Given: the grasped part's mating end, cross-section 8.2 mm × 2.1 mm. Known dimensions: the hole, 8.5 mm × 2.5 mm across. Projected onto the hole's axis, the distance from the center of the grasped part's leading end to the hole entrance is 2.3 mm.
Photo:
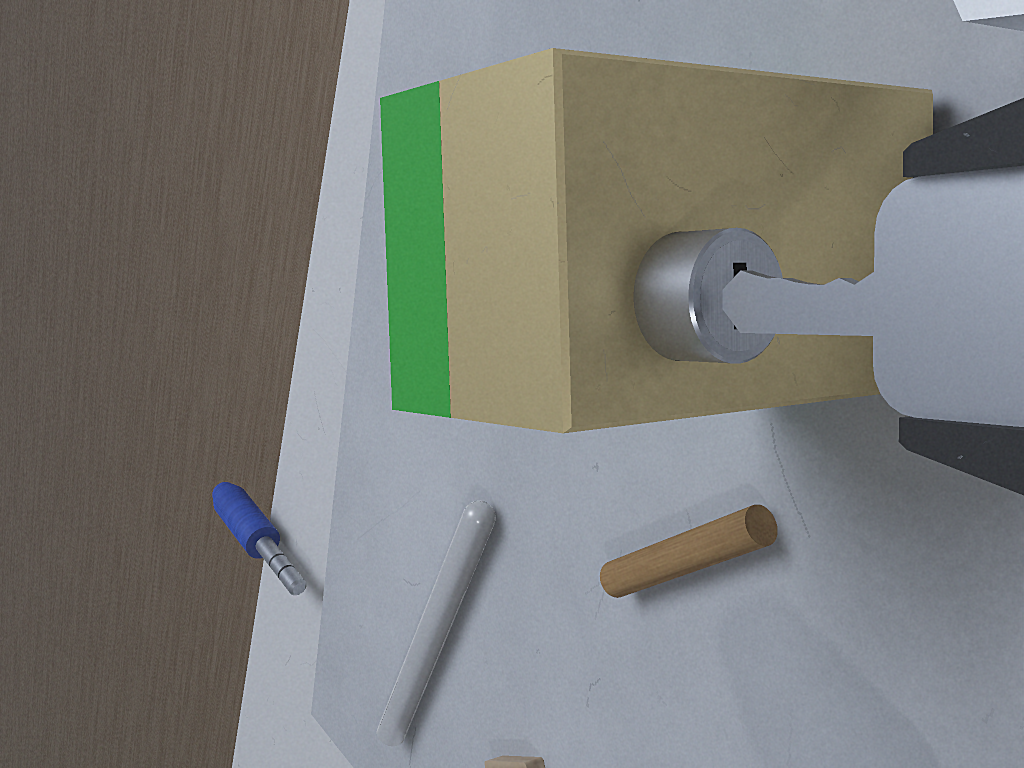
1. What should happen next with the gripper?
Move the grasped part 4 mm farther from the camera. Then slide it straight in.
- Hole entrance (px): (740, 295)
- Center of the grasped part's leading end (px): (728, 299)
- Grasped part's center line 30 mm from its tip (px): (937, 297)
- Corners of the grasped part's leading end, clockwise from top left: (722, 289), (734, 289), (734, 309), (722, 309)
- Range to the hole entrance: 15.7 cm
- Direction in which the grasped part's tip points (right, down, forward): [-0.58, -0.05, 0.81]
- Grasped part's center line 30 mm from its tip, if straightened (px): (937, 297)
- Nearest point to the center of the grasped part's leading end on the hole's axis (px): (753, 295)
